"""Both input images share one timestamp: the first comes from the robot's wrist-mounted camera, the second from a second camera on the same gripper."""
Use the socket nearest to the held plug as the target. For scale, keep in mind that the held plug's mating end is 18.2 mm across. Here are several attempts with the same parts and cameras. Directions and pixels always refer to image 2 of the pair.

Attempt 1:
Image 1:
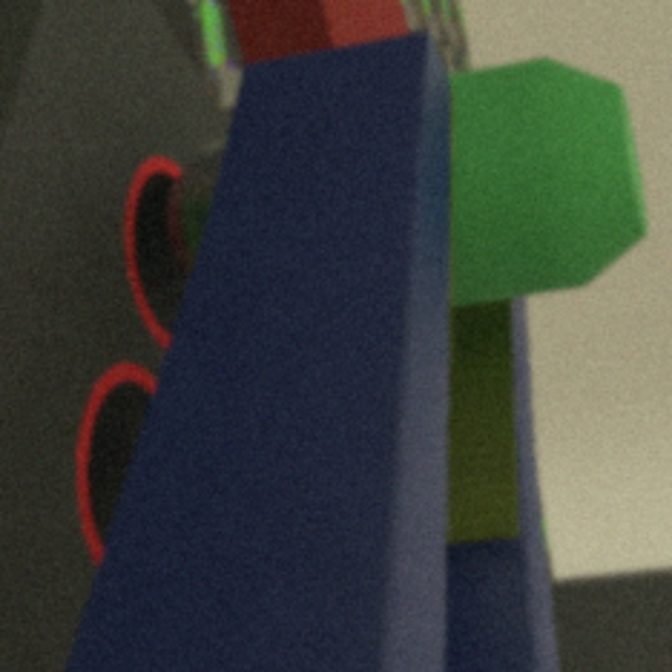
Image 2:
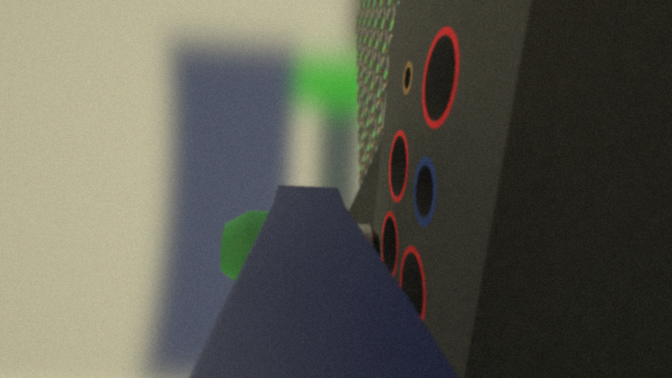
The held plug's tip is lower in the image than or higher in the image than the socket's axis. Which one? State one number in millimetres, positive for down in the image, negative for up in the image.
2.6
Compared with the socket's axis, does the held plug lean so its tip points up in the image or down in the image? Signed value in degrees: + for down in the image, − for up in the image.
0
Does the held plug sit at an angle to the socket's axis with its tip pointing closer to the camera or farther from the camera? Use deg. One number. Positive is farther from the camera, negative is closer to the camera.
0
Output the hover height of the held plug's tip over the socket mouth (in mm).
3.9 mm

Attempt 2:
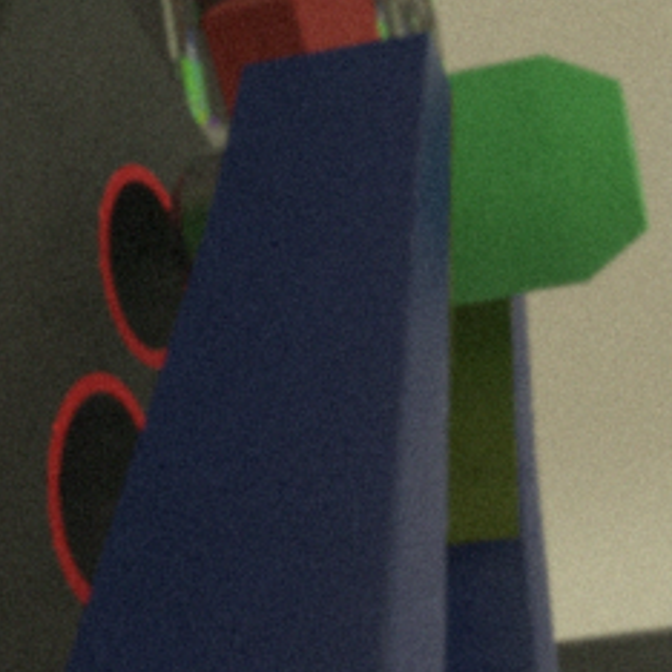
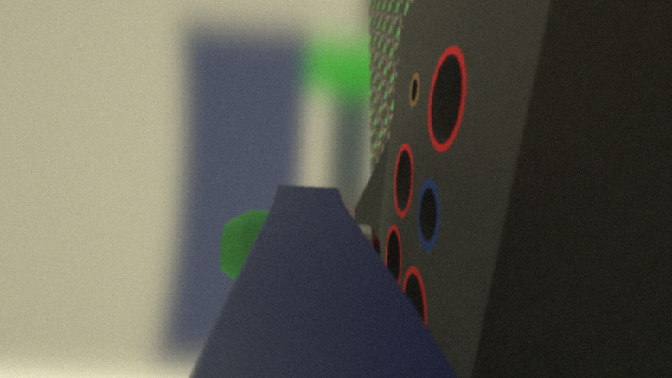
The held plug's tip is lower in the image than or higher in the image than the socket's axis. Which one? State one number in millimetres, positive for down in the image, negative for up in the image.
-1.4
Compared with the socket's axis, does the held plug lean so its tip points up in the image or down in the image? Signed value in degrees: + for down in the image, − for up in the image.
0
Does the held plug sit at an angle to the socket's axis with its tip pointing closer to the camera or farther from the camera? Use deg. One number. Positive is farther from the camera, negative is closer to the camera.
0
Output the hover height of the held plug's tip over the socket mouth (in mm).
4.9 mm

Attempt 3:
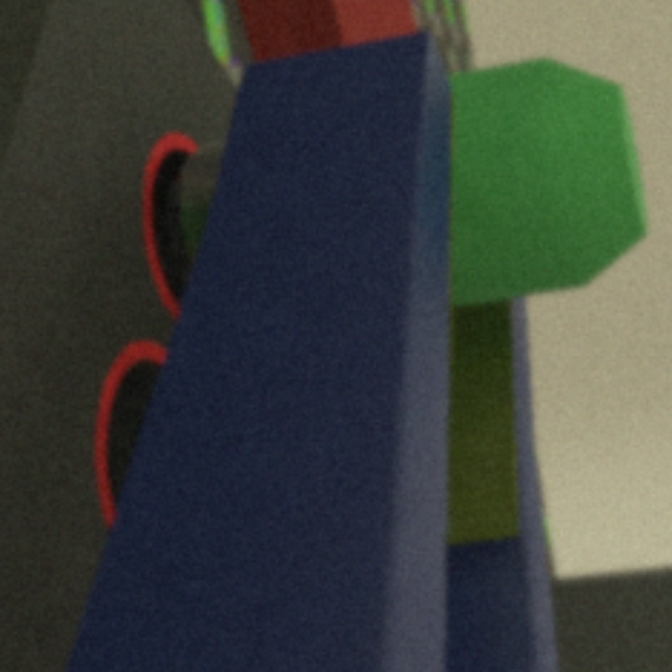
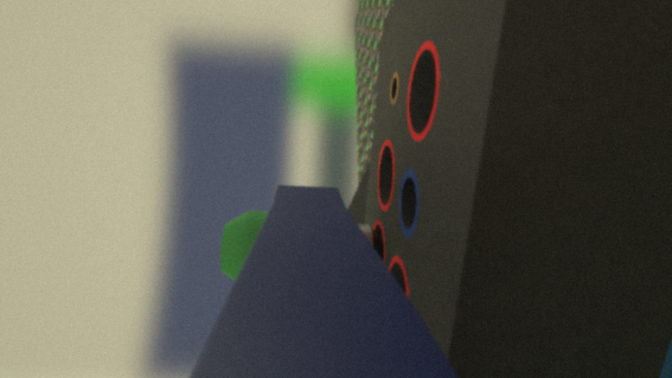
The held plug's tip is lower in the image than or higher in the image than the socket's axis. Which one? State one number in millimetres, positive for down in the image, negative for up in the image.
-0.1
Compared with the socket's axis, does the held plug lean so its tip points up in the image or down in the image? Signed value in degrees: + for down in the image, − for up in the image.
0
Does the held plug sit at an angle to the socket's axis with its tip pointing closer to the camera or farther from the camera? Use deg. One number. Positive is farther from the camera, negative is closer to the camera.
0
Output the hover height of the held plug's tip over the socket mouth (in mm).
0.5 mm

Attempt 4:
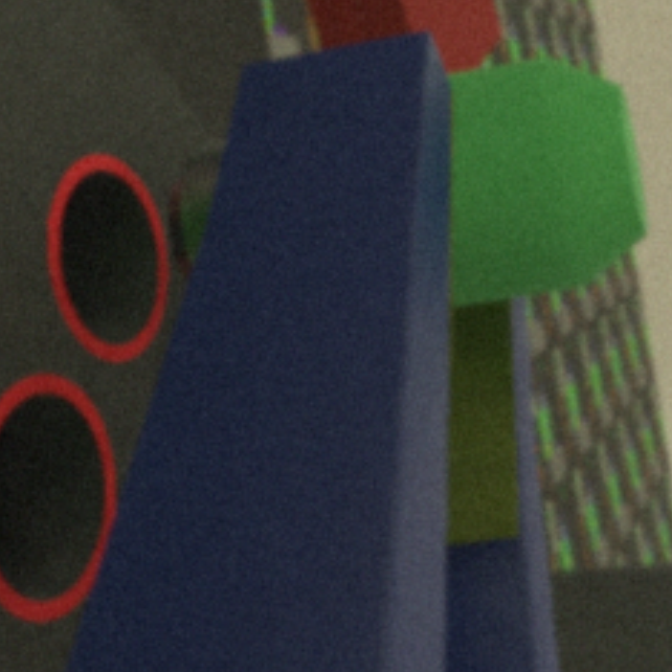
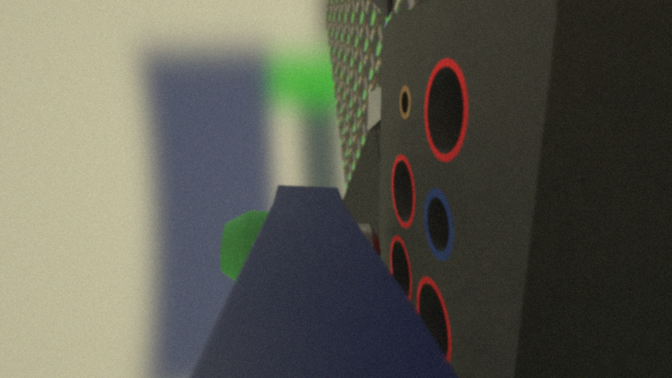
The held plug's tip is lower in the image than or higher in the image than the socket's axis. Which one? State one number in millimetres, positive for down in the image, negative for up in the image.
-5.8
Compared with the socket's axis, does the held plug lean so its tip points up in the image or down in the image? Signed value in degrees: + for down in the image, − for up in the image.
6
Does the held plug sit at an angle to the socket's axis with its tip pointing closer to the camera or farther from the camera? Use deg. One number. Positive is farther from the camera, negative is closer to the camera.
-1
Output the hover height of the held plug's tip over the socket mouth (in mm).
6.5 mm

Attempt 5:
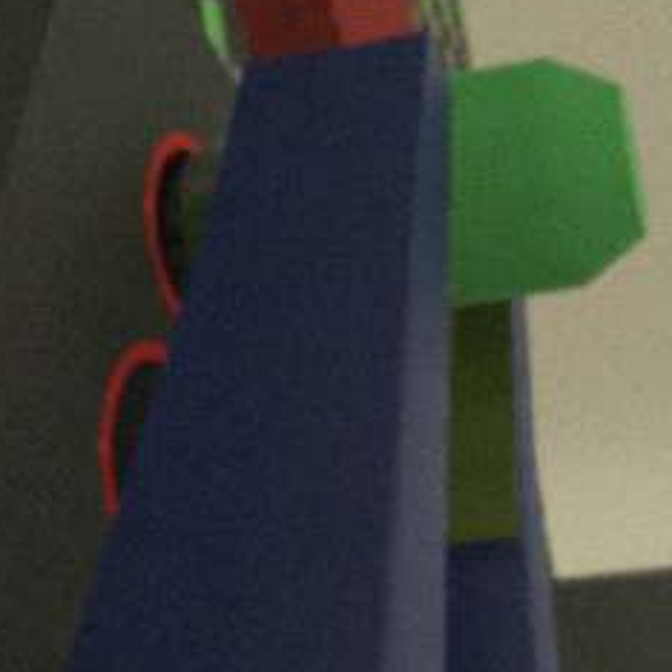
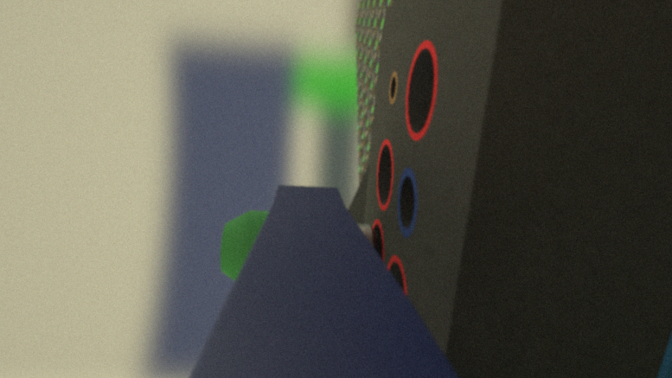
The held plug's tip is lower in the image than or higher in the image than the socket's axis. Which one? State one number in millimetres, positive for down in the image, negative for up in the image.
0.0
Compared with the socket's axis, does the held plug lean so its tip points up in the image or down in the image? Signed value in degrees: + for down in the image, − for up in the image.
0
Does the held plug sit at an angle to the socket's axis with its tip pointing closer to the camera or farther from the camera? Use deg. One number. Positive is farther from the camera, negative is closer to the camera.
0
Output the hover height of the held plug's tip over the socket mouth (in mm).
0.2 mm
